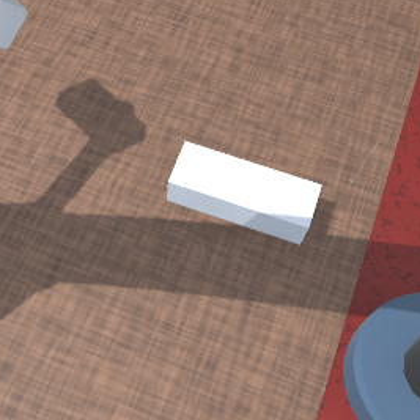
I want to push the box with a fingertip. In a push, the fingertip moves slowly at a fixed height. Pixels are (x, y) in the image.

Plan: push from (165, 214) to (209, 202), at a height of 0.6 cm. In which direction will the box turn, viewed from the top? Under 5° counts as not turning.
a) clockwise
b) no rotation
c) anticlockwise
a
